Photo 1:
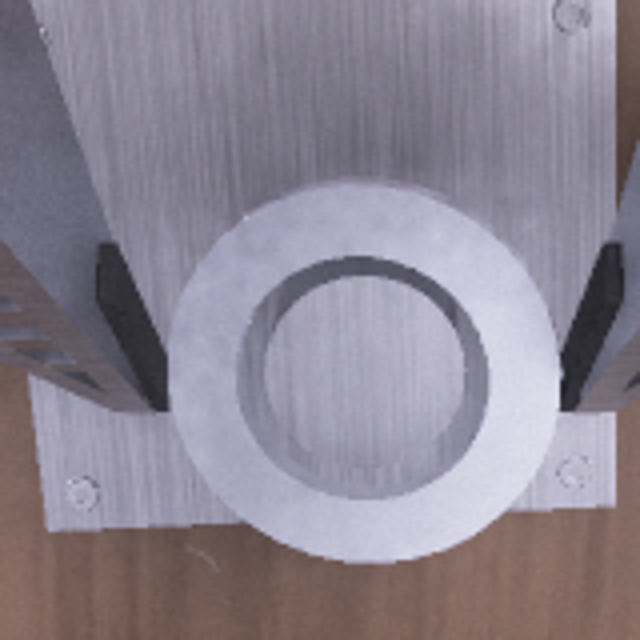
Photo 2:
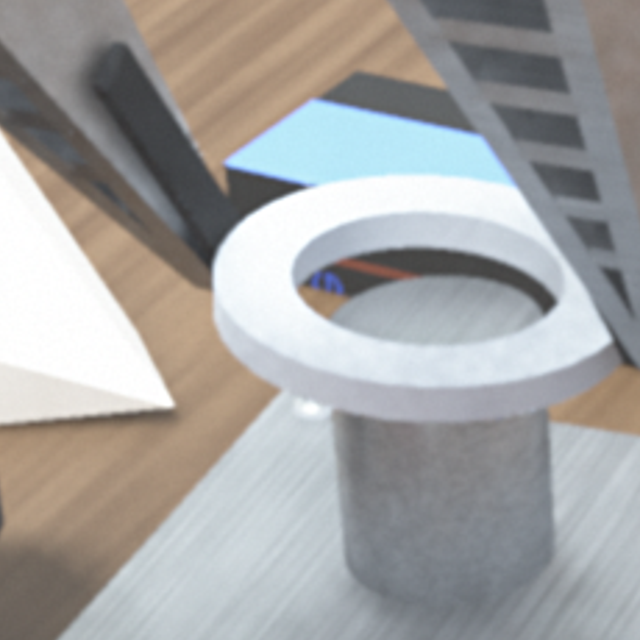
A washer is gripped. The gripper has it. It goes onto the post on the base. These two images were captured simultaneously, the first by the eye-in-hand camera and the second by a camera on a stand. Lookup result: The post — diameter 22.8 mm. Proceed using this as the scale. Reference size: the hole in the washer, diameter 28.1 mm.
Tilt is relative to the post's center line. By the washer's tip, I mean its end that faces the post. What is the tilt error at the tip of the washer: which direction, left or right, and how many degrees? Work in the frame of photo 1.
Right, 6°
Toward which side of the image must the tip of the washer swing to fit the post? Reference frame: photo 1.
Left
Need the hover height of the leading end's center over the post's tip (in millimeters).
2.4 mm
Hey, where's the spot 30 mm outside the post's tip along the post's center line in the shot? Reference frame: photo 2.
(414,59)
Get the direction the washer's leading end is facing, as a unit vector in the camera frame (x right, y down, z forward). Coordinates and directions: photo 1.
[0.10, -0.35, 0.93]
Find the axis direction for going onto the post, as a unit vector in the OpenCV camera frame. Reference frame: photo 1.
[0.00, -0.33, 0.94]
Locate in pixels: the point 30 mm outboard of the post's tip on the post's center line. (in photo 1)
(361,463)
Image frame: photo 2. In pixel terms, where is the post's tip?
(434,328)
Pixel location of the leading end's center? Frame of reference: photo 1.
(365,369)
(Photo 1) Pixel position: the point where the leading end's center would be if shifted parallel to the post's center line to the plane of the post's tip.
(366,363)
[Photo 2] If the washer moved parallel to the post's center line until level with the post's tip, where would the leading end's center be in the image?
(427,333)
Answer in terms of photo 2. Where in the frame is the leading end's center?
(426,313)
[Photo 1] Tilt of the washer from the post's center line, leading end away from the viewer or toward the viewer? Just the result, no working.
Toward
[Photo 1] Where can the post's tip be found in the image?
(364,374)
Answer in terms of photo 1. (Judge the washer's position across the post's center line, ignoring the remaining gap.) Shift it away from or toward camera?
Away
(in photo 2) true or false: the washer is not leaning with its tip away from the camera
false
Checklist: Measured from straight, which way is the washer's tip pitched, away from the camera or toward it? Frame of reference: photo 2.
The tip is pitched 2° away from the camera.
